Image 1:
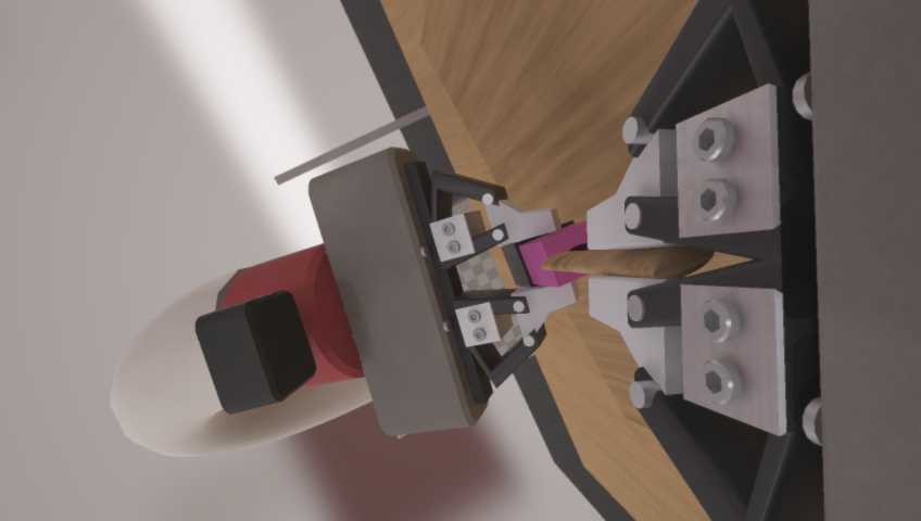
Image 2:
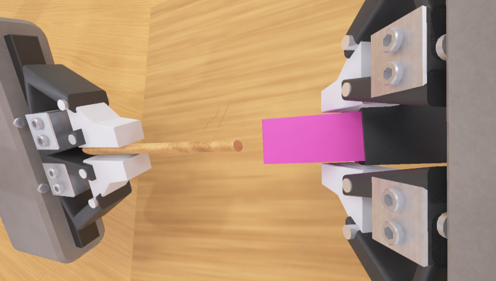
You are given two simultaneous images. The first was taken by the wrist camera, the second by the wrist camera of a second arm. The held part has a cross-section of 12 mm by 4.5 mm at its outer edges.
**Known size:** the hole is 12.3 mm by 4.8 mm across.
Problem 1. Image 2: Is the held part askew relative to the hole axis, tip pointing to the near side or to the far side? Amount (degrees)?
near side, 1°
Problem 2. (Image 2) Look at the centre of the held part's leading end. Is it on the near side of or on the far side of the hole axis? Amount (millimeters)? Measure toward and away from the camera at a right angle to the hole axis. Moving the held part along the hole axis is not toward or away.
near side, 12 mm
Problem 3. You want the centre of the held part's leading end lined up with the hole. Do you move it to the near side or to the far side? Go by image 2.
far side
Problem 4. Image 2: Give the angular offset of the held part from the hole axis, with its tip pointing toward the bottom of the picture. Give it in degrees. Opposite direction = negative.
1
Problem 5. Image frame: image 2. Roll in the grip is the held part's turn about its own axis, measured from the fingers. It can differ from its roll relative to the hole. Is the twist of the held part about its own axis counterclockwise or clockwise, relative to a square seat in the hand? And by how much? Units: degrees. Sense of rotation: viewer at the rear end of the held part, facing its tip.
counterclockwise, 21°
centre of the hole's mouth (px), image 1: (580, 251)
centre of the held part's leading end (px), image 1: (557, 260)
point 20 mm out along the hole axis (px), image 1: (602, 249)
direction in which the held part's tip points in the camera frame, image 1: [-0.10, -0.01, 0.99]
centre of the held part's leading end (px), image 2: (238, 145)
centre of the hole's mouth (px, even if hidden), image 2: (268, 143)
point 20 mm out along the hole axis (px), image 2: (225, 146)
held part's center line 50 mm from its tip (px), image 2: (132, 148)
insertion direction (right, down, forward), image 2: [0.96, -0.06, -0.26]
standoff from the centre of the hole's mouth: 10 mm
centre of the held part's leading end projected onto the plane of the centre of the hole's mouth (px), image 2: (263, 144)
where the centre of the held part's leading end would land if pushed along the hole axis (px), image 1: (549, 260)
